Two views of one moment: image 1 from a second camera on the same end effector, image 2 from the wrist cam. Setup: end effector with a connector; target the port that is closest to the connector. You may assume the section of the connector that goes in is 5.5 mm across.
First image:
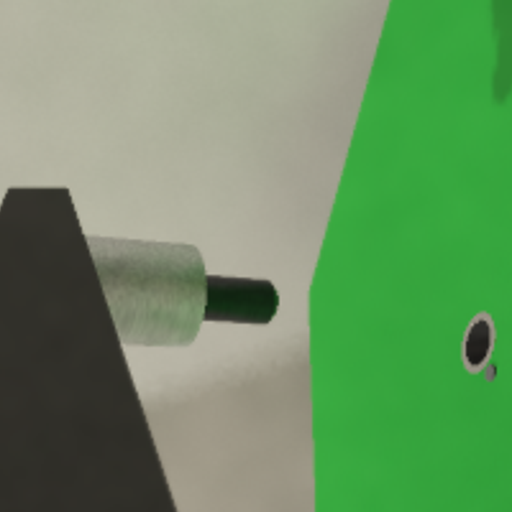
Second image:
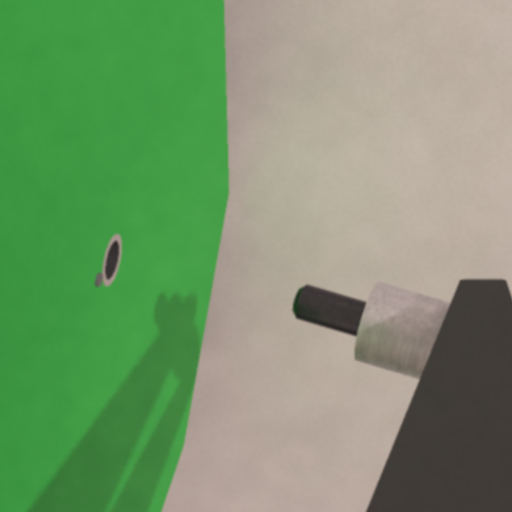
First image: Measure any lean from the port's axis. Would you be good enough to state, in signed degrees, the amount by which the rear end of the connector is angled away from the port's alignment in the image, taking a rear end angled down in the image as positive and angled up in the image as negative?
+6°
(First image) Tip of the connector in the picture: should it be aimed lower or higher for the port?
lower
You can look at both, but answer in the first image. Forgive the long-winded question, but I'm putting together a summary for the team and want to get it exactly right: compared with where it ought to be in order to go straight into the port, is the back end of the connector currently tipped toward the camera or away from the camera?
Toward
